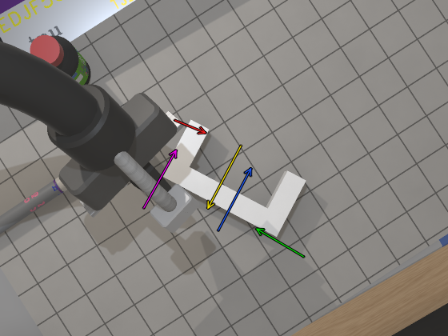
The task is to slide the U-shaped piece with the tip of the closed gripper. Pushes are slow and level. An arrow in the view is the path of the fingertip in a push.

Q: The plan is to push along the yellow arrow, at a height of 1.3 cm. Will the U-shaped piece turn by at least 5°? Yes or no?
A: Yes
